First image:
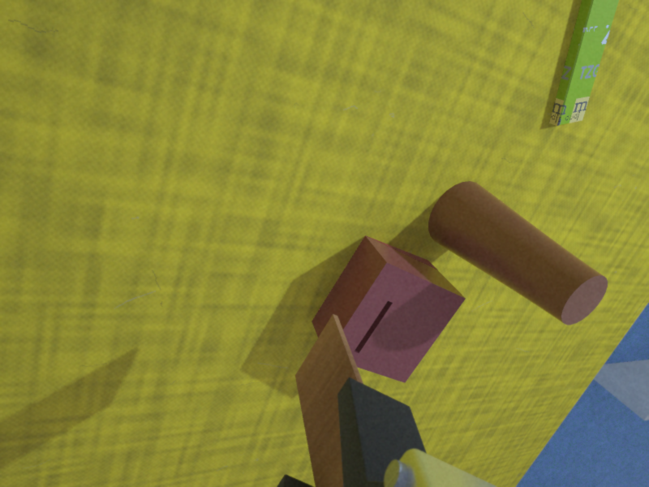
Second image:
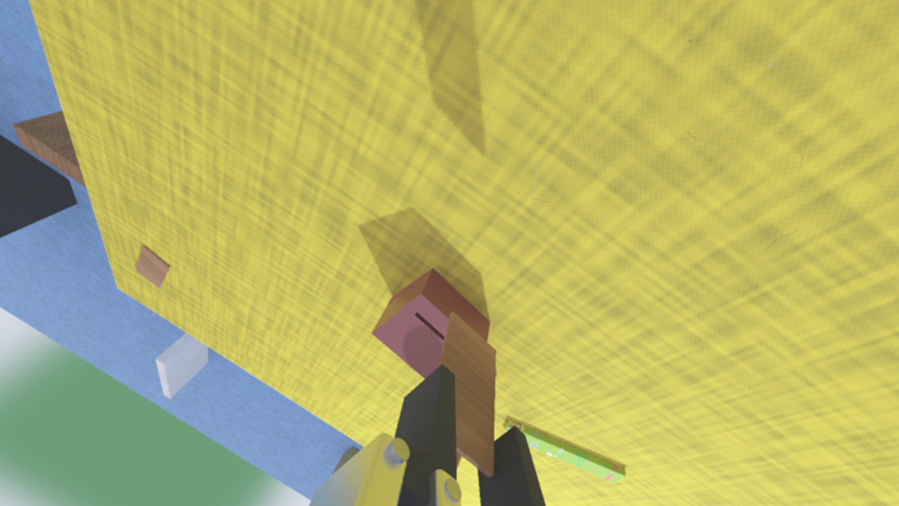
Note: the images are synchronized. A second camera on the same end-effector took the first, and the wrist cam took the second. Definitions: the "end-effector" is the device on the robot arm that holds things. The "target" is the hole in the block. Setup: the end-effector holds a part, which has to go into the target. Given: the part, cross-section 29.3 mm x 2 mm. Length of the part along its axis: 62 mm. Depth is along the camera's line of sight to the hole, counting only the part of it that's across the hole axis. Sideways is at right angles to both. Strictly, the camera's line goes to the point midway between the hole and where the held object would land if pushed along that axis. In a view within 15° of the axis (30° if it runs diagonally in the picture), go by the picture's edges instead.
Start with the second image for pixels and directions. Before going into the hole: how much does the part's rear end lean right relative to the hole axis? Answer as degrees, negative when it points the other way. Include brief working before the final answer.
Tip at (473, 331)
50 mm back along its center line: (463, 419)
If it were straight, that would be at (454, 424)
The difference has a component of 7.2 px right
At about 2.86 px/mm, that's 7.2 / 2.86 = 2.5 mm
Its rear end leans asin(2.5 / 50) = 3° that way, so its tip points left
Answer: +3
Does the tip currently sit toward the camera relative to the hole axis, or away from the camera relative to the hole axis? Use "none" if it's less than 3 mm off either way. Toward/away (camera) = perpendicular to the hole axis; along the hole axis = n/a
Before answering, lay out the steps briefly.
The second image: tip at (473, 331), hole at (433, 329)
The first image: tip at (315, 345), hole at (373, 327)
Let g be the gap along the axis, d the offset away from the second image's camera, and s the offset to the right in the second image
s ≈ 20.4 mm
In the second image it looks -5.2 mm out along the axis: 0.67 g + 0.74 d - 0.05 s = -5.2
In the first image it looks -21.9 mm across the axis (right is positive): 0.9 d + 0.44 s = -21.9
Solving: g = 31.7 mm, d = -34.3 mm
Answer: toward
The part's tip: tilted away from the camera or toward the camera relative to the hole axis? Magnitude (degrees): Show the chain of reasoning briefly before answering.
If it were straight, the part would be seen about 41° from end-on
It's seen about 37° from end-on
Its rear end leans 41 - 37 = 4° toward the camera, so its tip points away from the camera
Answer: away, 4°
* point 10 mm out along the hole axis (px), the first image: (380, 340)
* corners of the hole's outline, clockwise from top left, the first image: (387, 300), (392, 302), (358, 353), (353, 351)
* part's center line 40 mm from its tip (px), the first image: (337, 425)
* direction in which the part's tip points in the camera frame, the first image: [-0.16, -0.38, 0.91]
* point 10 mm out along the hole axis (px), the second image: (429, 340)
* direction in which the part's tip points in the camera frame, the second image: [0.13, -0.42, 0.90]
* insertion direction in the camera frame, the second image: [0.19, -0.47, 0.86]
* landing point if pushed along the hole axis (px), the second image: (481, 294)
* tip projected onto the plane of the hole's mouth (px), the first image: (299, 301)
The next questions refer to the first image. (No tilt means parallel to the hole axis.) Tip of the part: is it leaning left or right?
Right.
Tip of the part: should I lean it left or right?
Left.
